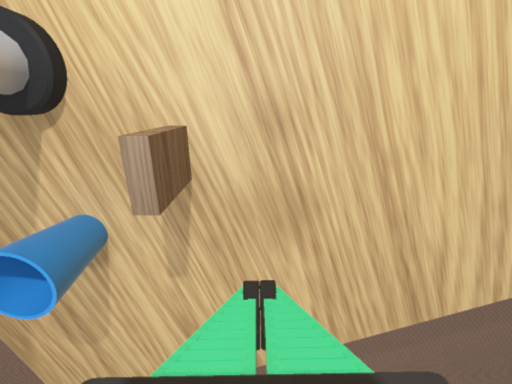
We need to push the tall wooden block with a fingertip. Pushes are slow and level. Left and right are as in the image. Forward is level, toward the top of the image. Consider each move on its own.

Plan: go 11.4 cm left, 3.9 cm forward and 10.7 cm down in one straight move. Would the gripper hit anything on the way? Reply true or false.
true

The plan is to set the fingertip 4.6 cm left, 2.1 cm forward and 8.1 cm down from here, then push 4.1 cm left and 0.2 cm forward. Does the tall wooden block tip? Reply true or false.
true

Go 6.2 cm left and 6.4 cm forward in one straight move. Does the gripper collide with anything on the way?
No

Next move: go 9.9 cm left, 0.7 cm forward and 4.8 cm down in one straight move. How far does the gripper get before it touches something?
All the way
